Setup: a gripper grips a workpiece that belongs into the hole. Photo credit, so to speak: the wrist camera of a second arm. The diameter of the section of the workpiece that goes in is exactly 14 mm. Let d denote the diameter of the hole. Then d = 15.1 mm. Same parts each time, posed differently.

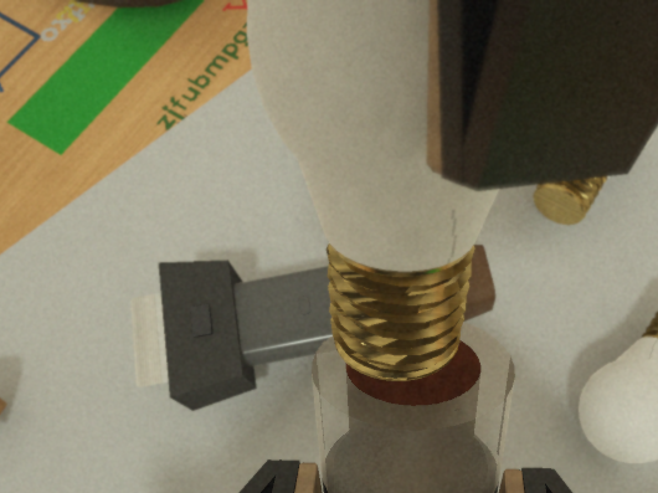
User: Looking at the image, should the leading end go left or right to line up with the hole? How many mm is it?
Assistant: 2 mm right

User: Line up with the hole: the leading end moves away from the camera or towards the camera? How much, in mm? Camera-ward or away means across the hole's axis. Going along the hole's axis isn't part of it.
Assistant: 0 mm

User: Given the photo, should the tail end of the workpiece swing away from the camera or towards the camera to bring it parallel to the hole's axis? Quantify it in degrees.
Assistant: 11° away

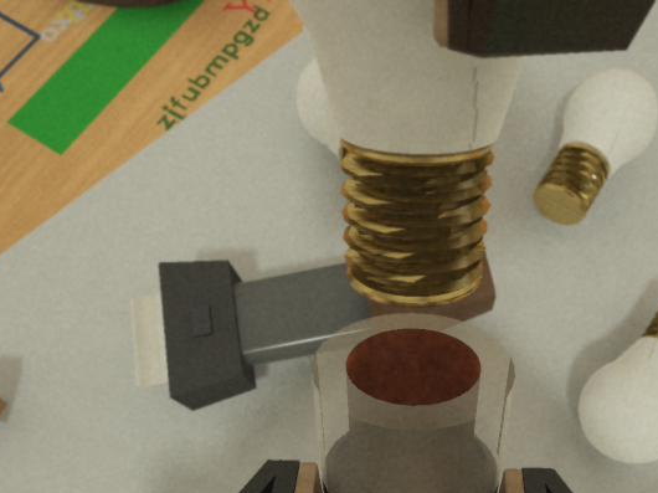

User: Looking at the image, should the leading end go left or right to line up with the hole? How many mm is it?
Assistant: 0 mm

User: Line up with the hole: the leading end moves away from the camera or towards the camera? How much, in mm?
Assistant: 0 mm

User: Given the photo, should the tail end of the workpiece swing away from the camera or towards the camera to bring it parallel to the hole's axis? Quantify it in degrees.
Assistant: 0°

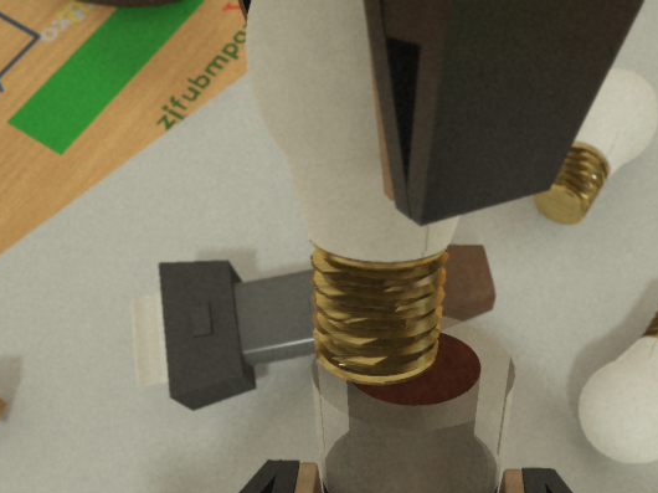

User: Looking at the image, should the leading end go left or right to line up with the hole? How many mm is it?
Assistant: 4 mm right

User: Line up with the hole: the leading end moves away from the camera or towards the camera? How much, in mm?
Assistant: 1 mm towards

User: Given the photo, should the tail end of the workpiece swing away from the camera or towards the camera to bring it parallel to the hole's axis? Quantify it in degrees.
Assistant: 1° towards

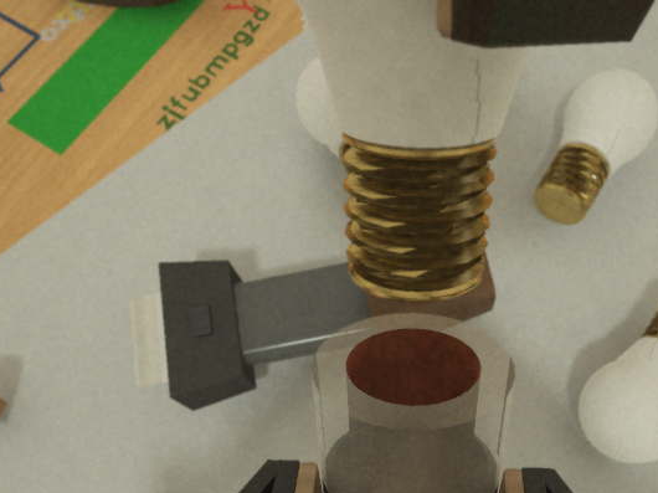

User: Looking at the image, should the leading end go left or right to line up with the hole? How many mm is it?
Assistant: 0 mm

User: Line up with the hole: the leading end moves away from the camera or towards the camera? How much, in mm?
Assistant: 0 mm

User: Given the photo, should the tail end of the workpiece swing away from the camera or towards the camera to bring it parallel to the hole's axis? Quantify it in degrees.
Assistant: 0°

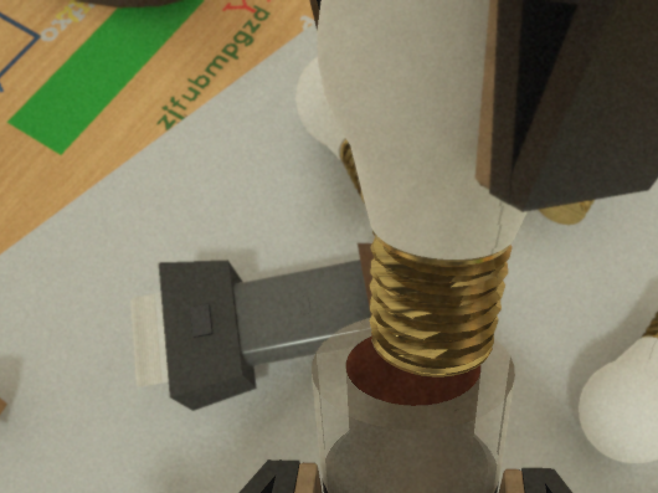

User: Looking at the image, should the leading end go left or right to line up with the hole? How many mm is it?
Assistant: 2 mm left

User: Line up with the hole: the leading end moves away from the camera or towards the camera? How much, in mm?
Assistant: 1 mm towards

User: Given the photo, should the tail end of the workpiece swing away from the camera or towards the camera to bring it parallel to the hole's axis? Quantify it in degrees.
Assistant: 4° away

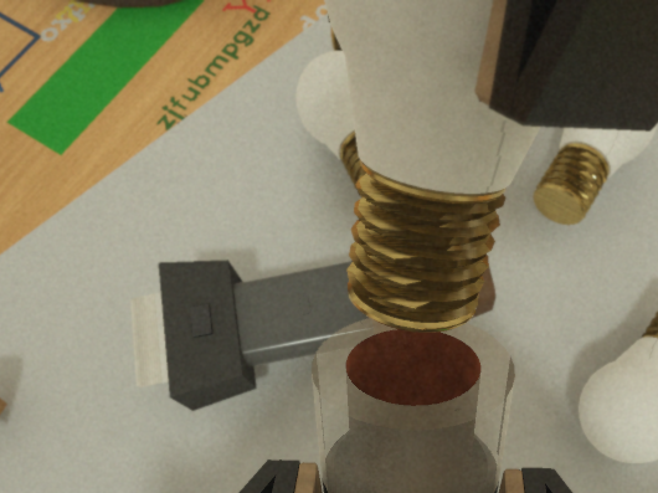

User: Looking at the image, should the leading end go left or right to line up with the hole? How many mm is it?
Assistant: 0 mm

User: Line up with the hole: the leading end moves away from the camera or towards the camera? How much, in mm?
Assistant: 0 mm

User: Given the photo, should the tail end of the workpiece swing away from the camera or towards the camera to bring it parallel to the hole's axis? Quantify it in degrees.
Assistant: 1° away

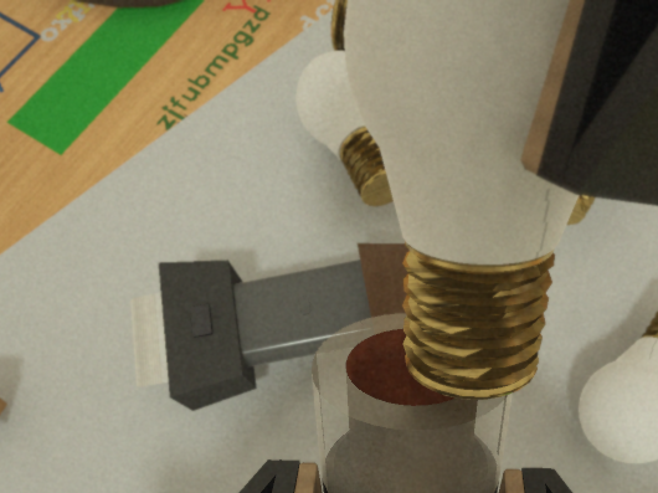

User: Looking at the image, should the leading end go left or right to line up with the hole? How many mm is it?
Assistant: 6 mm left

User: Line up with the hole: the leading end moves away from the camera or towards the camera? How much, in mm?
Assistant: 4 mm away

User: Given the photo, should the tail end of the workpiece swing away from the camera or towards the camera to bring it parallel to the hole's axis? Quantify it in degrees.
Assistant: 2° towards

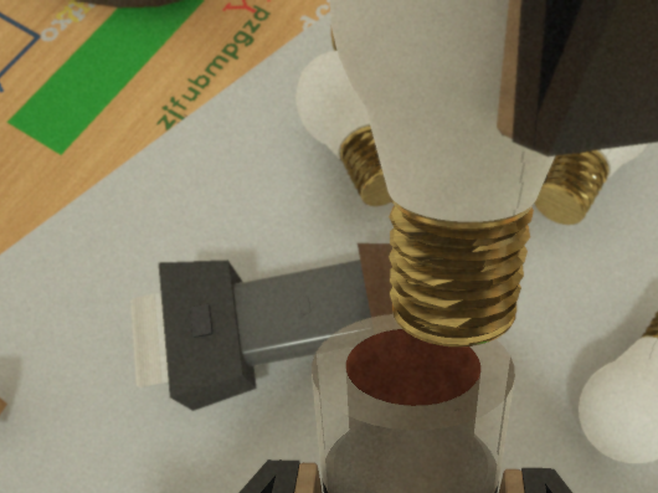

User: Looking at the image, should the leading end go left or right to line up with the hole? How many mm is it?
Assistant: 4 mm left

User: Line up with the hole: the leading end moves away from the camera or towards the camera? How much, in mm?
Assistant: 2 mm towards

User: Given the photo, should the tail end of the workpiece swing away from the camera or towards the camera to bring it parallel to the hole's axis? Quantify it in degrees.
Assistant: 5° away
